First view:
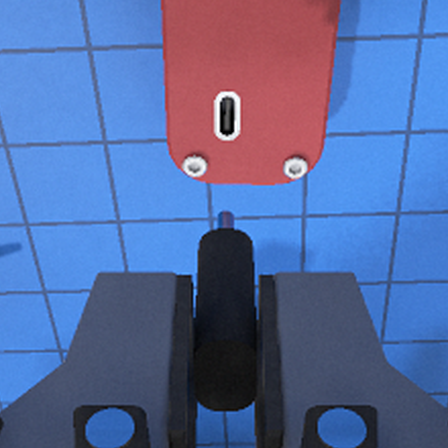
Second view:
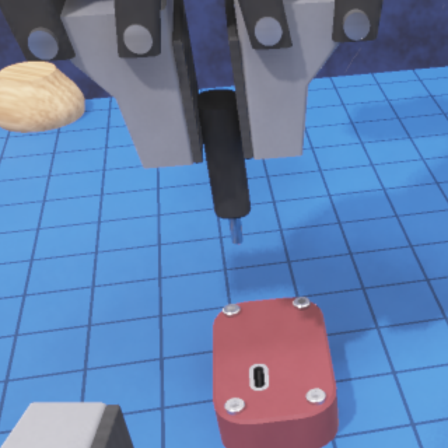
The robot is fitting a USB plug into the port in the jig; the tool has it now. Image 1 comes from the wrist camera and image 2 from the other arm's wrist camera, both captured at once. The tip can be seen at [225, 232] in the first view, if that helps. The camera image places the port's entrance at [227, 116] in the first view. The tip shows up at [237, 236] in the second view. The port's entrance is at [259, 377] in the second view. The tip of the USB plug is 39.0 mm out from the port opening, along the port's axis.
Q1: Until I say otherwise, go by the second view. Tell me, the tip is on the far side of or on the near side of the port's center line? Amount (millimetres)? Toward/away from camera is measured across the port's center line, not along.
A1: 3.0 mm to the far side
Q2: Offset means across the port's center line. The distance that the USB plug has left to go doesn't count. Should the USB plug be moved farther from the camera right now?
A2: No
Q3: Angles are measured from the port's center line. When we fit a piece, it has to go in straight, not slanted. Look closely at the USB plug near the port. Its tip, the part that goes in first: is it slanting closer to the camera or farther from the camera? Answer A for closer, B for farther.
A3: A
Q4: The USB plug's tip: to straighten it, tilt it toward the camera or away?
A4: Away, by 2.8°.
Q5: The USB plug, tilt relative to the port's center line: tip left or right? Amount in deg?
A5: 0.5° left
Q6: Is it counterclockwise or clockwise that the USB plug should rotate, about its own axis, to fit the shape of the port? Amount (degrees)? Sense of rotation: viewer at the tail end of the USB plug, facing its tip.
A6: 0.8° clockwise
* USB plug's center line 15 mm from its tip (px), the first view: [225, 297]
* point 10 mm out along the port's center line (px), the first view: [227, 145]
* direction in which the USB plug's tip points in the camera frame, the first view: [0.00, -0.63, 0.78]
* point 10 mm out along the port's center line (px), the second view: [254, 346]
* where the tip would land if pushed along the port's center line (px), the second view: [258, 369]
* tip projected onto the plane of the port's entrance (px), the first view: [227, 101]
